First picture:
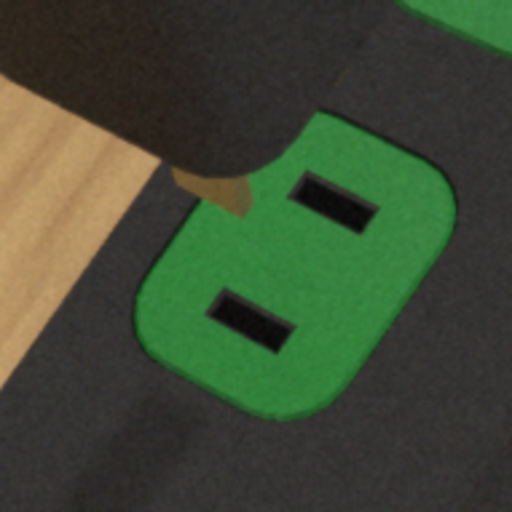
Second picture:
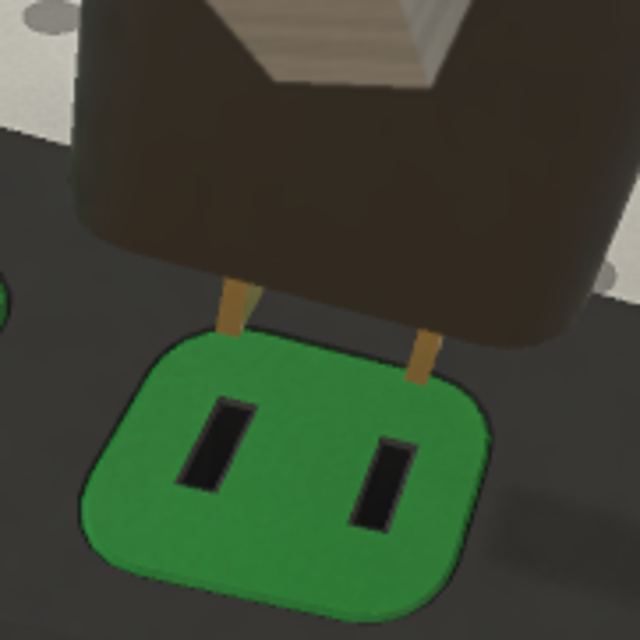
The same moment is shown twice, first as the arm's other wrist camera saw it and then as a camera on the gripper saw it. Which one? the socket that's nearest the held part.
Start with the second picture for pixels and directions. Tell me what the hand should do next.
It's lined up and straight, so slide it straight in.

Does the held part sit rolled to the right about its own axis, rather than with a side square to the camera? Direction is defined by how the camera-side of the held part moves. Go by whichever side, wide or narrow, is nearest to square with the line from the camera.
no
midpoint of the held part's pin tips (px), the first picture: (263, 129)
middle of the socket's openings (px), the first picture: (291, 261)
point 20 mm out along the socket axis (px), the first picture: (257, 102)
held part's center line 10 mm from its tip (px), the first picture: (242, 34)
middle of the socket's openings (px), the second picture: (302, 463)
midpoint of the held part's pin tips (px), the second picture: (337, 326)
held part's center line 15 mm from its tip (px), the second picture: (374, 182)
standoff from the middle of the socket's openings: 17.0 mm
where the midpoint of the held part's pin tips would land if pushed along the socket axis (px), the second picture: (302, 463)
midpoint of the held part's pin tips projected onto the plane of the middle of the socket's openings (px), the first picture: (291, 261)
